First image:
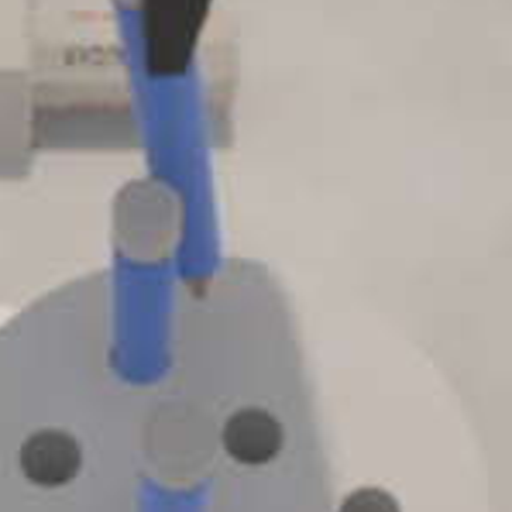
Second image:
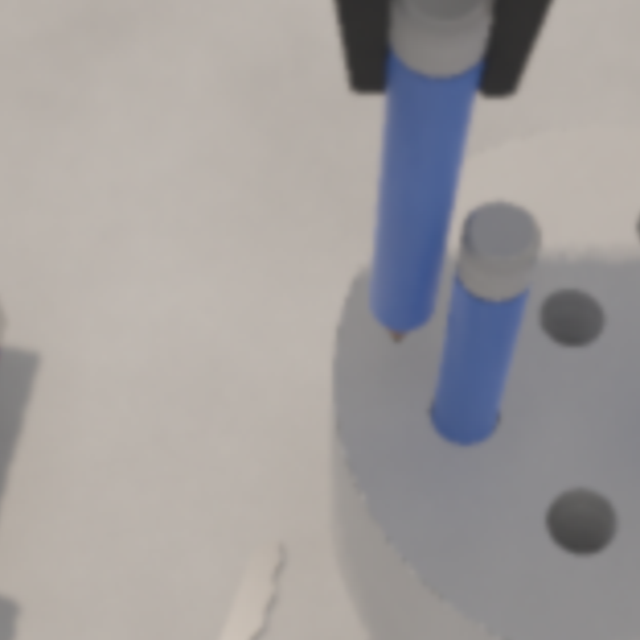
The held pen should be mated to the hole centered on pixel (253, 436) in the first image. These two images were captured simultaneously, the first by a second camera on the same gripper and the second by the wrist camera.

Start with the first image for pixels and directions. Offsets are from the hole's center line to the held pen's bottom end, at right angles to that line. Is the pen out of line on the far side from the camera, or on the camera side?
On the far side from the camera, 24 mm.
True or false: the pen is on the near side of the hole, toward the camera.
False
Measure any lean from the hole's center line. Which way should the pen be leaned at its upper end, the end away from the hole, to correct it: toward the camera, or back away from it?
Back away from it
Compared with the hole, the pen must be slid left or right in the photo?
Right
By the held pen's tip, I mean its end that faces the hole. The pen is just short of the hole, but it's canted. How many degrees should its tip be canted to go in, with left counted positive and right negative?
+7°
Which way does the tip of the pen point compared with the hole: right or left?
Right
